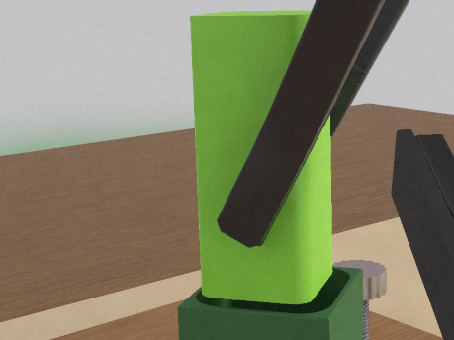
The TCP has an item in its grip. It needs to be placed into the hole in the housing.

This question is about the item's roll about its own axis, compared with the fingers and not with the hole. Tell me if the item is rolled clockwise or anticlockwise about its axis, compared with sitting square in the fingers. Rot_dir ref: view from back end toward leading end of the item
clockwise
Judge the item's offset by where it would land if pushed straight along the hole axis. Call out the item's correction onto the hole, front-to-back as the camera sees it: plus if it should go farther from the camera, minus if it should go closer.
+2.1 mm
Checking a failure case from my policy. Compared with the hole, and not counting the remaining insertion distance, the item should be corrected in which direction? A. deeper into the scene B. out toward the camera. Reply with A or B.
A
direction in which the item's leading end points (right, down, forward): [0.02, 0.98, 0.18]
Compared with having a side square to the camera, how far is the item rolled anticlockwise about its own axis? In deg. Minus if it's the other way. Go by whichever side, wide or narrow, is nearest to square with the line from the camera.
-18
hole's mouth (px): (275, 285)
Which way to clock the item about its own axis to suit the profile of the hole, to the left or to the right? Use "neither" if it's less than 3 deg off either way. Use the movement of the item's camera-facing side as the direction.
neither
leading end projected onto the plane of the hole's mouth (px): (269, 289)
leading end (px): (269, 282)
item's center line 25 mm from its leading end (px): (265, 171)
